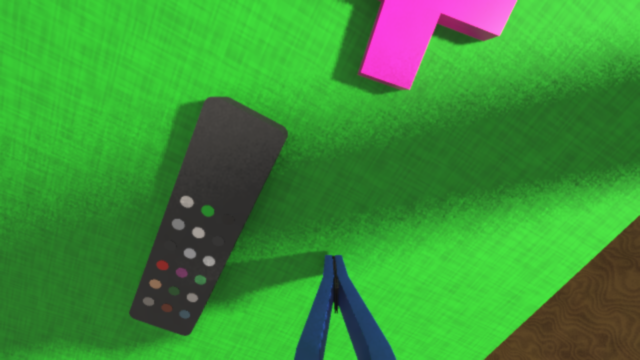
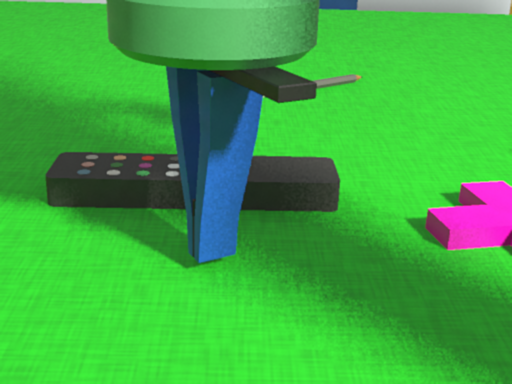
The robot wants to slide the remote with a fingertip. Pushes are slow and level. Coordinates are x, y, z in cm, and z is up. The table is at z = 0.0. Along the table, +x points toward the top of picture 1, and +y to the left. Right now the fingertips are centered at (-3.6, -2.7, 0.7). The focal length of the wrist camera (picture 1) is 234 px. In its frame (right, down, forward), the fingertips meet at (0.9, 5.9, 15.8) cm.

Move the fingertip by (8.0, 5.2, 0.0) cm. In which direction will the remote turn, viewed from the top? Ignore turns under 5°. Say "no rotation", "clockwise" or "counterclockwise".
counterclockwise

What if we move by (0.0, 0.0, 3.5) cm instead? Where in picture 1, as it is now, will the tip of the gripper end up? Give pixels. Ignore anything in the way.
(337, 310)

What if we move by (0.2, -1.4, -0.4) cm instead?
(353, 260)

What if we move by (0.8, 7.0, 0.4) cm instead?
(224, 262)

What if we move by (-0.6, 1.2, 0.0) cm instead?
(314, 274)
